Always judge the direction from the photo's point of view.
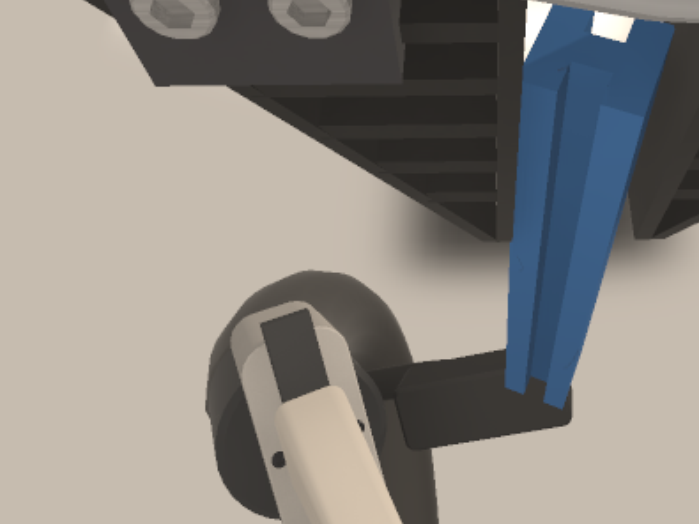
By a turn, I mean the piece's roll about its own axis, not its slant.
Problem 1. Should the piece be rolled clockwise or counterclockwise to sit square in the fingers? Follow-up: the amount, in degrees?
Counterclockwise, 22 degrees

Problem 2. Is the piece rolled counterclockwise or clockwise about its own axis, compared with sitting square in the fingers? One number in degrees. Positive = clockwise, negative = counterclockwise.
22
